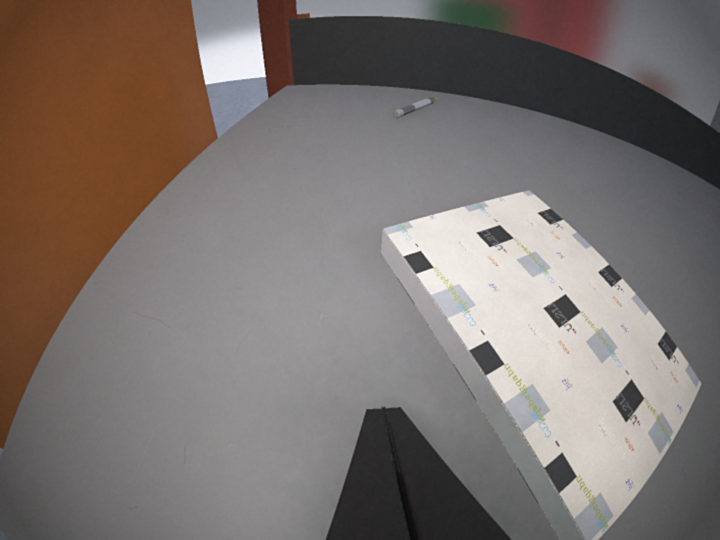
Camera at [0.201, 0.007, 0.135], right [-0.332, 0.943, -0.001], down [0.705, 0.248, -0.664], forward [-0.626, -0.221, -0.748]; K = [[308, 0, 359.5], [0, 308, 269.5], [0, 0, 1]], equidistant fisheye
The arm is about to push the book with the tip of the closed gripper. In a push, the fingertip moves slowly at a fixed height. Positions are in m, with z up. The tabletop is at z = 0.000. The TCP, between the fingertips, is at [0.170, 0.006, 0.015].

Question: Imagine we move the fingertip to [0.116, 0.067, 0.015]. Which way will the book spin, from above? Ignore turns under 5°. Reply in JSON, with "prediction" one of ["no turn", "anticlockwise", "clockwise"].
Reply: {"prediction": "no turn"}
